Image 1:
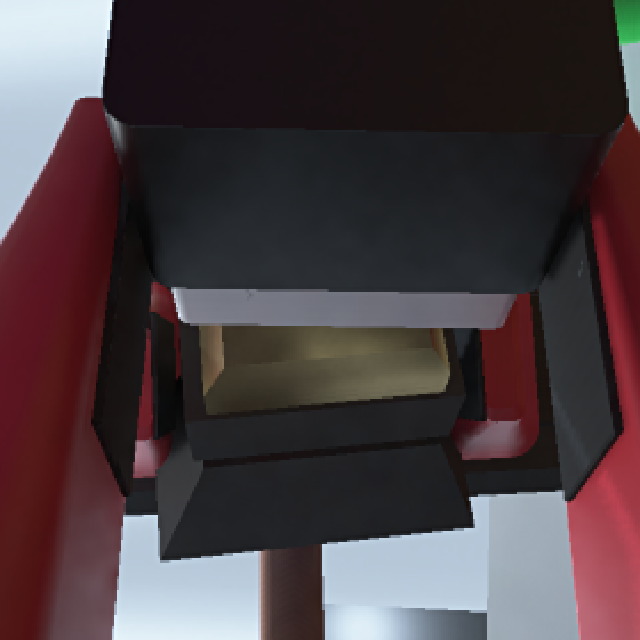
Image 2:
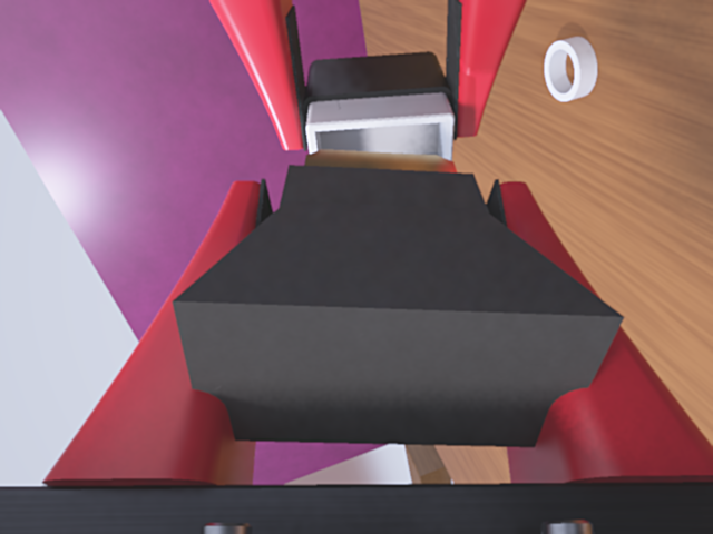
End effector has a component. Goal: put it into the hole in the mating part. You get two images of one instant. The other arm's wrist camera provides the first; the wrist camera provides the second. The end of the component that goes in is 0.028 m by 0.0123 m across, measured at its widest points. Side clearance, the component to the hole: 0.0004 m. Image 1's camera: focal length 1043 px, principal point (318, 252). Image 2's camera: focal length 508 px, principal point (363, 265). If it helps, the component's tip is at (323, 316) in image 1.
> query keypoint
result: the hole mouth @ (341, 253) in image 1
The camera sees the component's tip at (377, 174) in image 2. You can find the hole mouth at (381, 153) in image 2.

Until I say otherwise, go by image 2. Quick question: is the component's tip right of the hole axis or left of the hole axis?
left
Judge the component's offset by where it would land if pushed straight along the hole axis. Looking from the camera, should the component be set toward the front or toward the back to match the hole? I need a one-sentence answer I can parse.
It should be set toward the back.
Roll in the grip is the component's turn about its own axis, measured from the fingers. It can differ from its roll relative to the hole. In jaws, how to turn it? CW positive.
-3°
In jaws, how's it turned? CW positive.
+3°
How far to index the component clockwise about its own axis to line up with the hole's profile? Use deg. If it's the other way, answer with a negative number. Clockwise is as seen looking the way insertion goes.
-7
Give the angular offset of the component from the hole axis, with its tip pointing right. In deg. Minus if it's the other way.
1
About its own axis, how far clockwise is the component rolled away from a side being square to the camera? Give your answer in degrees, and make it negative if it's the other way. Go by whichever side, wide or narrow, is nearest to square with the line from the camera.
8
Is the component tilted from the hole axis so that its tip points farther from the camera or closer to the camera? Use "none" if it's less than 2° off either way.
farther
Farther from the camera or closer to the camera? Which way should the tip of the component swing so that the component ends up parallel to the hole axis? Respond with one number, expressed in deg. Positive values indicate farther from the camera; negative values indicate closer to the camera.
-3
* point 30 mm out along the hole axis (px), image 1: (331, 358)
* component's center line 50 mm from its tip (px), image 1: (311, 457)
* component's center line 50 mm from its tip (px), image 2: (390, 359)
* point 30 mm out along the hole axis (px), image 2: (390, 233)
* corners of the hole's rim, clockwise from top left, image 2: (314, 131), (446, 122), (444, 174), (321, 183)
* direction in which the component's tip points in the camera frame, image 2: [-0.01, -0.61, 0.79]
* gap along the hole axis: 0.0122 m
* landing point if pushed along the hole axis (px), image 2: (374, 147)
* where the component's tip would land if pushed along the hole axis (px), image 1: (327, 268)
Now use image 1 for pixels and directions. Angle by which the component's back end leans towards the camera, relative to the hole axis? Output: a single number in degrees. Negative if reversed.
3
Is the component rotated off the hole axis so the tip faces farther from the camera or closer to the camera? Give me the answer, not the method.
farther
